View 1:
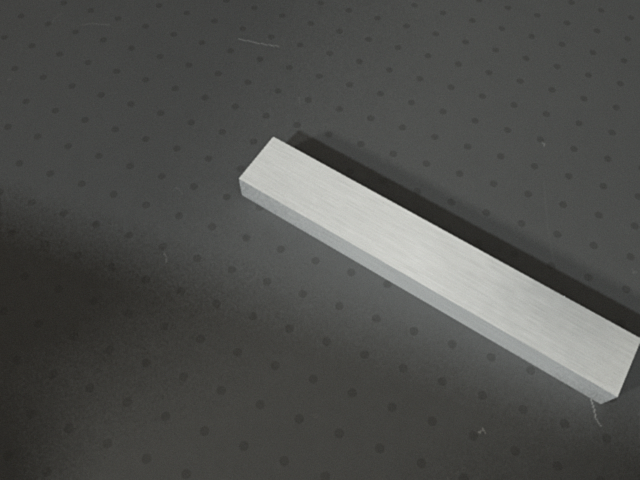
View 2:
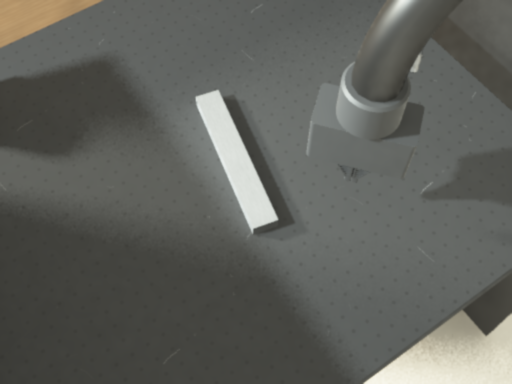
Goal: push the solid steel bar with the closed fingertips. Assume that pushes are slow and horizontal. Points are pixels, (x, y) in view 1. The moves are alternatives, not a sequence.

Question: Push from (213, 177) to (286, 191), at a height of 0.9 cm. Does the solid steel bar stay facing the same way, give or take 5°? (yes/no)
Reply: yes

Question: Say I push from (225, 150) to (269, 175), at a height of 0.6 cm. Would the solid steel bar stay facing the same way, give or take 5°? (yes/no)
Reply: yes
